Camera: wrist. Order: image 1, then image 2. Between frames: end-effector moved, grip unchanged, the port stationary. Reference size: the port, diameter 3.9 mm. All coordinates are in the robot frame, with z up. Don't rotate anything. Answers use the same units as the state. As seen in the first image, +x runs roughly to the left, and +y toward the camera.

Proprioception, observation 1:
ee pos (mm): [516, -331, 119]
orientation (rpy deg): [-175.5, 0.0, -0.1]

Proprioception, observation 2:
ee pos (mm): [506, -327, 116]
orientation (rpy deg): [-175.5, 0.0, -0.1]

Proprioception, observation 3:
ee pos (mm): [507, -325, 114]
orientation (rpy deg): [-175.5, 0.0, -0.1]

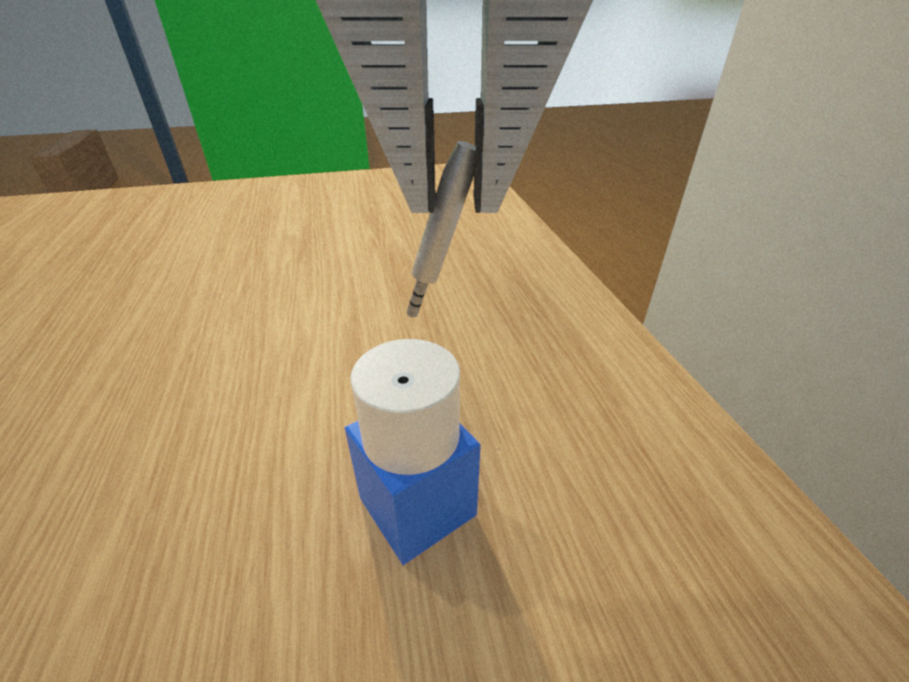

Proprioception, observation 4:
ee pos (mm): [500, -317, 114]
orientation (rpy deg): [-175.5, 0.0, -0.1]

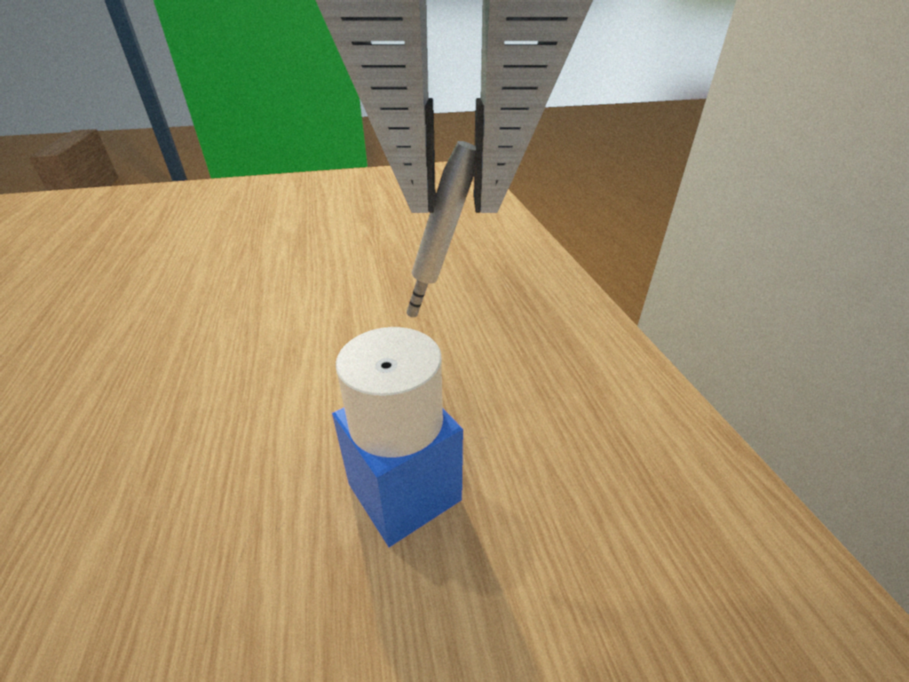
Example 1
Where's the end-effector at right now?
[500, -317, 114]

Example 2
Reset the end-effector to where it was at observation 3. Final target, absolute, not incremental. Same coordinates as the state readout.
[507, -325, 114]

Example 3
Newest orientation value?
[-175.5, 0.0, -0.1]
